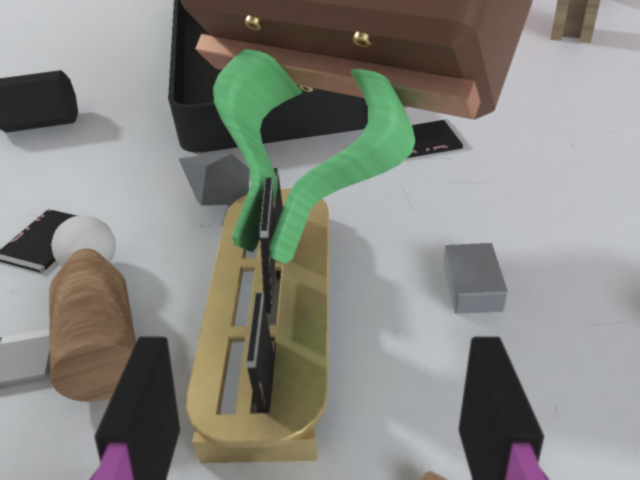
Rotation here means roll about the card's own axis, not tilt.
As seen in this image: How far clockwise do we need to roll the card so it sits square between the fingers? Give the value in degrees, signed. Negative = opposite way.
30

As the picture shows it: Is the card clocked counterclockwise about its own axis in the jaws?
Yes
